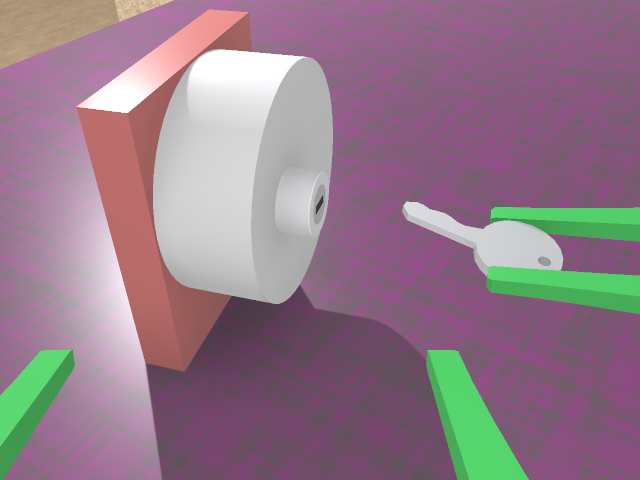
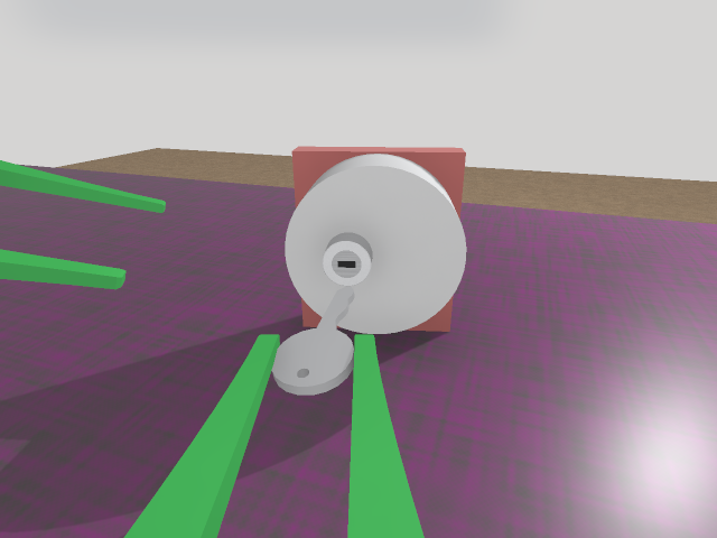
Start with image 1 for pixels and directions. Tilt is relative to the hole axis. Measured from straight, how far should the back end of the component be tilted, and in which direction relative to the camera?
5°, away from the camera

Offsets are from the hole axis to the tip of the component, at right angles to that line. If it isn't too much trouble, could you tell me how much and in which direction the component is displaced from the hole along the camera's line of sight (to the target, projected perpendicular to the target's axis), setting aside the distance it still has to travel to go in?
2.5 mm away from the camera

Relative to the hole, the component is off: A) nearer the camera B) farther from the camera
B

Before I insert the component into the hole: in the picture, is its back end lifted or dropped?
Dropped

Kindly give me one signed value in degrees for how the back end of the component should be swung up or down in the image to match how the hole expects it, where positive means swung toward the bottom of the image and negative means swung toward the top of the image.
-15°

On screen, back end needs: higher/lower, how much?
Higher, 15°

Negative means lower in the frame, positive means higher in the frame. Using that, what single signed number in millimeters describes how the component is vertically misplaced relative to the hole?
+3.4 mm
